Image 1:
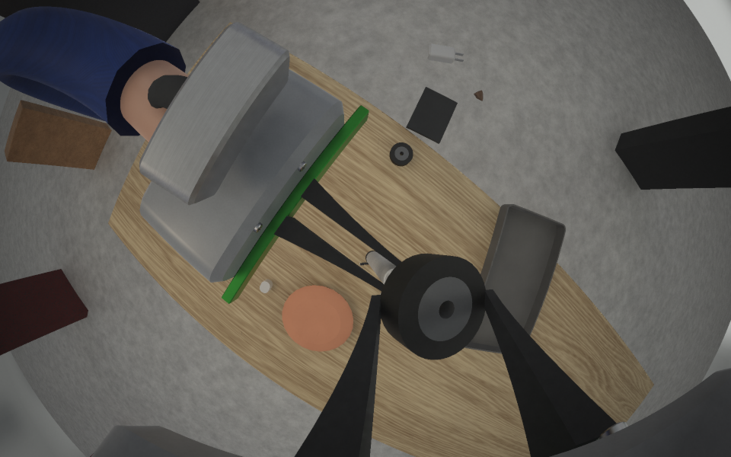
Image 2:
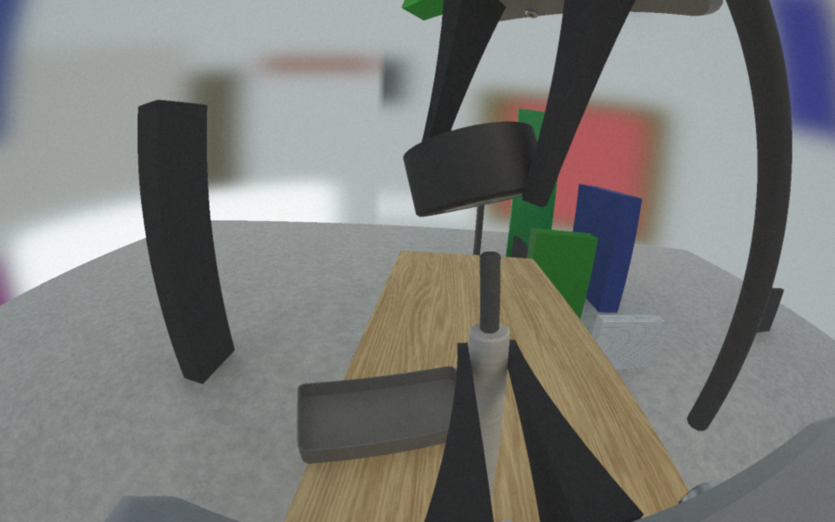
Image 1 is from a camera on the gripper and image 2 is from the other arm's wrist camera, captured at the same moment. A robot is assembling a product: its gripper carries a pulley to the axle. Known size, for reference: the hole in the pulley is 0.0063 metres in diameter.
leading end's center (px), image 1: (422, 300)
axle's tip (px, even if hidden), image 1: (405, 290)
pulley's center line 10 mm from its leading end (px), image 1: (436, 305)
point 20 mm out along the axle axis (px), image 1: (418, 303)
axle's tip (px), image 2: (490, 253)
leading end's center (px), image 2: (482, 203)
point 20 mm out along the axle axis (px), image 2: (488, 175)
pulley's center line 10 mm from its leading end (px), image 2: (474, 166)
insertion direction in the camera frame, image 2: [0.07, 0.96, 0.27]
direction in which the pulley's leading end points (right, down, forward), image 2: [0.22, 0.97, 0.09]
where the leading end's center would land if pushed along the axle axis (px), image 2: (483, 250)
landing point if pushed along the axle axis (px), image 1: (414, 292)

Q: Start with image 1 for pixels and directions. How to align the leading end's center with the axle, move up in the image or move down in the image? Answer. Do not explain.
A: up

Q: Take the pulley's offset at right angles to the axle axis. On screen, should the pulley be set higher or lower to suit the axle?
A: higher

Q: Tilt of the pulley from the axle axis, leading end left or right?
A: left

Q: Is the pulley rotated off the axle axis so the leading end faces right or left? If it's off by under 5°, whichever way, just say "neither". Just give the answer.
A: left

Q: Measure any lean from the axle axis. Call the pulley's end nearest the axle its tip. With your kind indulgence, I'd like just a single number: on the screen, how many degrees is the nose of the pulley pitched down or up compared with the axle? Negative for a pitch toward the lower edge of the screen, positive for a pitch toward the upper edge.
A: -2.0°

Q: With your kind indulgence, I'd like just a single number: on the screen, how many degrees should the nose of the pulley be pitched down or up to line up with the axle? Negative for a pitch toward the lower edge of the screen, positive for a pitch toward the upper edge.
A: +2.0°
